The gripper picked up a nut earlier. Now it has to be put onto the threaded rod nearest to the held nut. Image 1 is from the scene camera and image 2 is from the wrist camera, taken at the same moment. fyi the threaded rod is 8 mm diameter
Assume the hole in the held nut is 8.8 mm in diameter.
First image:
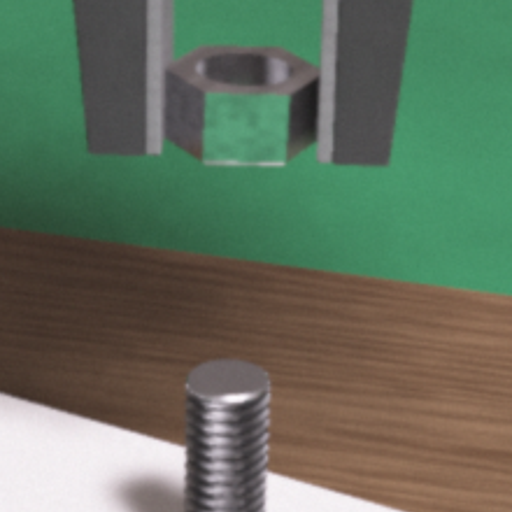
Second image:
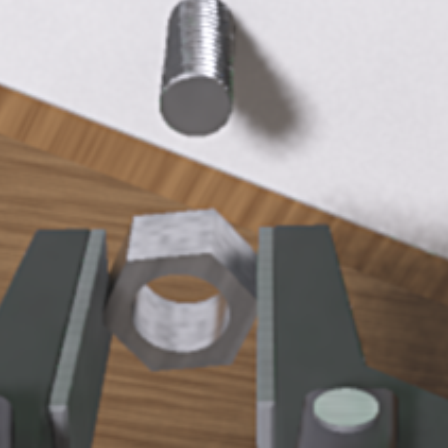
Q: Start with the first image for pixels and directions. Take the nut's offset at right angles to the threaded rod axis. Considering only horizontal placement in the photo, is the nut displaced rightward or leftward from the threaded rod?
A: It's displaced rightward.
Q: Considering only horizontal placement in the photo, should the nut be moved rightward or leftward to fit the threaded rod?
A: It should be moved leftward.
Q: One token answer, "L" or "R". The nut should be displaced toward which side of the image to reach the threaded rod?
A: L
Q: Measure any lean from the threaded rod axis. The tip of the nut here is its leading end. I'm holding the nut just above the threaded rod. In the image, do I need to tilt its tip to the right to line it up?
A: Yes
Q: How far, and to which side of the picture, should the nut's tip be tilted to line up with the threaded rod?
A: 2° to the right
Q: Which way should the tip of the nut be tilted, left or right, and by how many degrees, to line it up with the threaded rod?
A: Right, 2 degrees
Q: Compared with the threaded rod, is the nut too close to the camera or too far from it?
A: Too far
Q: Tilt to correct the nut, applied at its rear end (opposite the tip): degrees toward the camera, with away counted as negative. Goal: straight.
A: 2°
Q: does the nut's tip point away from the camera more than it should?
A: no
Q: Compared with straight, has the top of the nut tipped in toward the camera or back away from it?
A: It has tipped 2 degrees back away from the camera.
